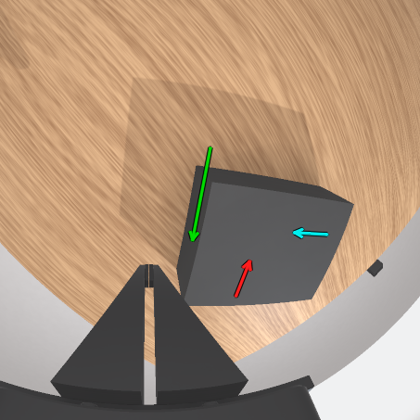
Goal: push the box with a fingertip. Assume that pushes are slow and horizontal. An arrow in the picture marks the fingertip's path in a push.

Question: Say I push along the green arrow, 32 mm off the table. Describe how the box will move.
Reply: It slides, and turns counterclockwise by about 30° (seen from above).
